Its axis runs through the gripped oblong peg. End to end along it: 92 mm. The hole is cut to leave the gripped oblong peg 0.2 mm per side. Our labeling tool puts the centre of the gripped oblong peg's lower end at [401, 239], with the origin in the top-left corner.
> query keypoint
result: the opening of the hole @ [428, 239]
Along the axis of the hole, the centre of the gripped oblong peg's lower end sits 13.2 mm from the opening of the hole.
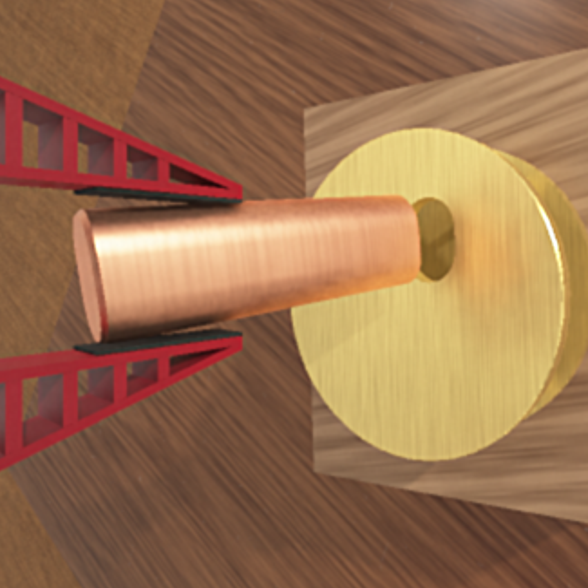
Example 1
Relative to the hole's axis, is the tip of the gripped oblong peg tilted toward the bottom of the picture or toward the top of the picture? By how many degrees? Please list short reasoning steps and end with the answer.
Tip at [401, 239]
50 mm back along its center line: [265, 256]
If it were straight, that would be at [292, 235]
The difference has a component of 23.2 px toward the bottom of the picture
At about 3.31 px/mm, that's 23.2 / 3.31 = 7.0 mm
Its tail end leans asin(7.0 / 50) = 8° that way, so its tip points toward the top of the picture
Answer: 8° up

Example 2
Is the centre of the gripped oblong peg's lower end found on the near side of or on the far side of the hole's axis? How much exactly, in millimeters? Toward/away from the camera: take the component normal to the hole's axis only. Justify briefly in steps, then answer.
Tip at [401, 239], hole at [428, 239]
Gap along the axis ≈ 13.2 mm
Pushed straight in, it lands at [422, 240]
Its miss has a component of 5.7 px to the far side
Scale that way ≈ 2.03 px/mm
Offset = 5.7 / 2.03 = 2.8 mm
Answer: 2.8 mm to the far side

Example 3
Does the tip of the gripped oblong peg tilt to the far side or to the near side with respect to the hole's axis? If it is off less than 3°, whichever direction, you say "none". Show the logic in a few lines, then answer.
If it were straight, the gripped oblong peg would be seen about 38° from end-on
It's seen about 56° from end-on
Its tail end leans 56 - 38 = 18° to the far side, so its tip points to the near side
Answer: near side
